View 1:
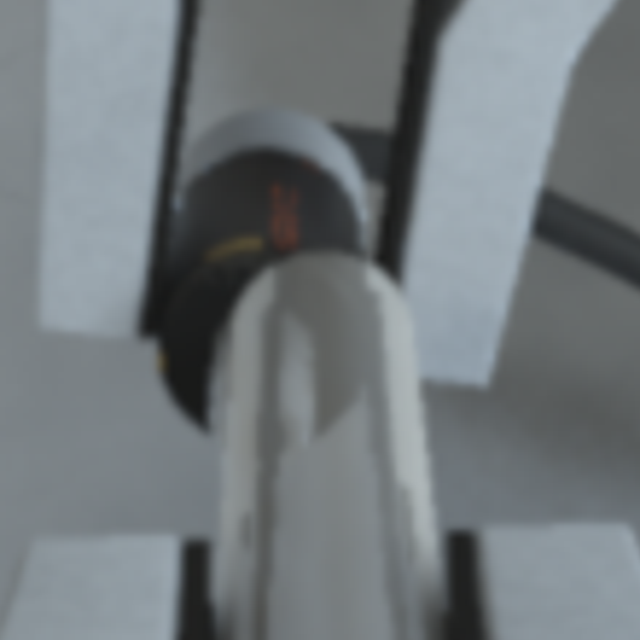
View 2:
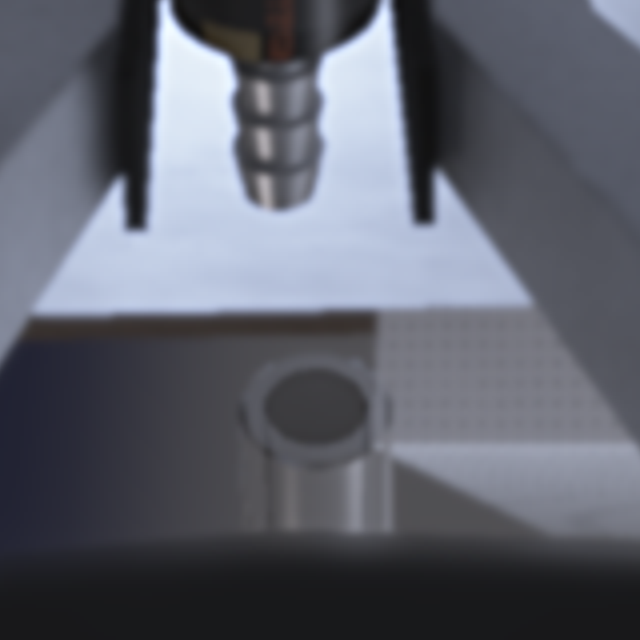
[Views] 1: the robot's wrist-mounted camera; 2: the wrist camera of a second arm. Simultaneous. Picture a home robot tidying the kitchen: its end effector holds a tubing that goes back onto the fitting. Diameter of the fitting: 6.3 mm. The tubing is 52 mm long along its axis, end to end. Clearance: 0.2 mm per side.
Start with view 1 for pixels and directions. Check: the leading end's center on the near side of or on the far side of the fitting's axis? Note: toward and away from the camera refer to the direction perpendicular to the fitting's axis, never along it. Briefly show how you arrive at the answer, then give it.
View 1: leading end at [322, 336], fitting at [261, 438]
View 2: leading end at [316, 406], fitting at [279, 187]
Let g be the gap along the axis, d the offset away from view 1's camera, and s the offset to the right in view 1
s ≈ 3.5 mm
In view 1 it looks -5.7 mm out along the axis: 0.36 g + 0.93 d - 0.02 s = -5.7
In view 2 it looks 14.0 mm out along the axis: 0.76 g - 0.64 d + 0.09 s = 14.0
Solving: g = 9.7 mm, d = -9.8 mm
=> near side
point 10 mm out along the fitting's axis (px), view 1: [259, 503]
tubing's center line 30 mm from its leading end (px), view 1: [328, 552]
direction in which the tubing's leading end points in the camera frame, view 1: [-0.02, -0.35, 0.94]
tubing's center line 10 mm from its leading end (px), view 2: [317, 514]
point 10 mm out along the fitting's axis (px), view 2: [281, 299]
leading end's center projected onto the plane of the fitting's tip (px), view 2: [314, 294]
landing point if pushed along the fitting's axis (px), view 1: [321, 281]
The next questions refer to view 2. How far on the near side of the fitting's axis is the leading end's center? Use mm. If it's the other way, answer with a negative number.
10.2
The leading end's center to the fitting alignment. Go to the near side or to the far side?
far side
